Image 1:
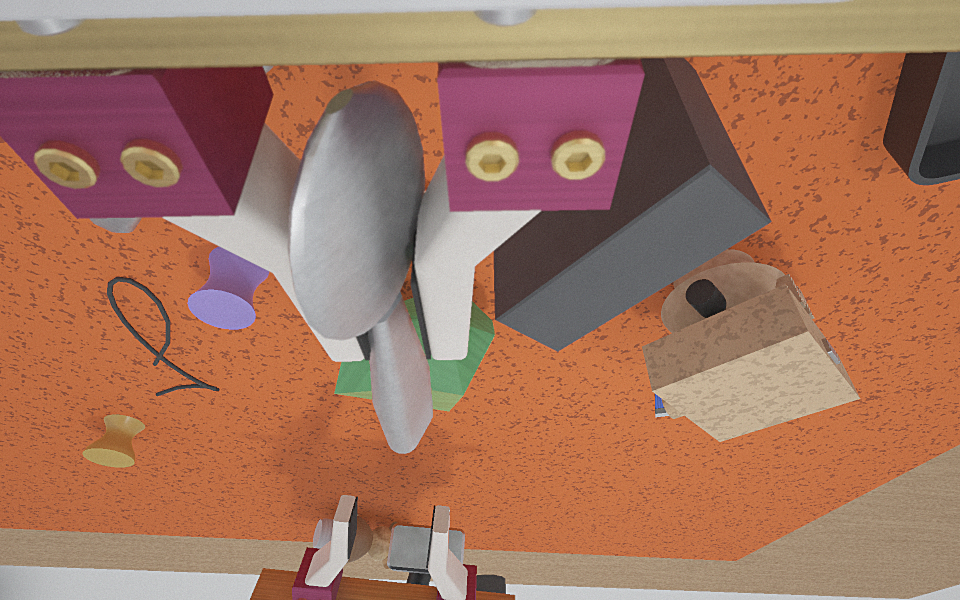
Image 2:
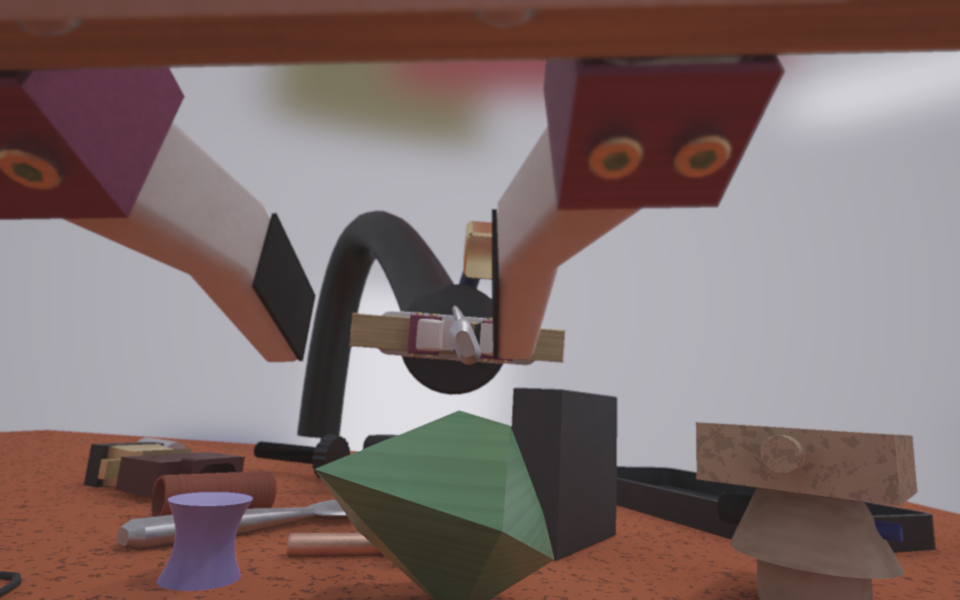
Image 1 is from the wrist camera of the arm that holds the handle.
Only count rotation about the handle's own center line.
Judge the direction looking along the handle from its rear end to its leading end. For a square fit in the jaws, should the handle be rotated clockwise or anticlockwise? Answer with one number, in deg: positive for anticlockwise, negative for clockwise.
27.4
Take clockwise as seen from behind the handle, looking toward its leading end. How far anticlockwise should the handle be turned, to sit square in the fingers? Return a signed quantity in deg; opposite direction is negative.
27.4
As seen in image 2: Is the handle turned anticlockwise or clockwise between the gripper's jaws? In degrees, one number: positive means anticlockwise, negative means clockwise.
27.4
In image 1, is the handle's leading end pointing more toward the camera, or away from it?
Away
